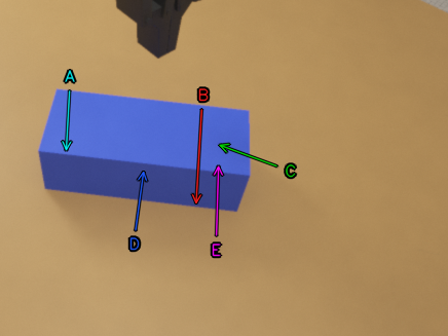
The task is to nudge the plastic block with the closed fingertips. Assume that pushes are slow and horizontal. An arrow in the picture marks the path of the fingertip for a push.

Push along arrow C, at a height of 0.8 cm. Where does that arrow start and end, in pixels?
From (276, 166) to (220, 145)

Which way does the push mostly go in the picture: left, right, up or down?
left

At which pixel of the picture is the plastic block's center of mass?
(146, 150)

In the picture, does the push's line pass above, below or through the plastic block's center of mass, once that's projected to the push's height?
Above it

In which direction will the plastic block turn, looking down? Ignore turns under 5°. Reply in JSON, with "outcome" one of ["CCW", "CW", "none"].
{"outcome": "CCW"}
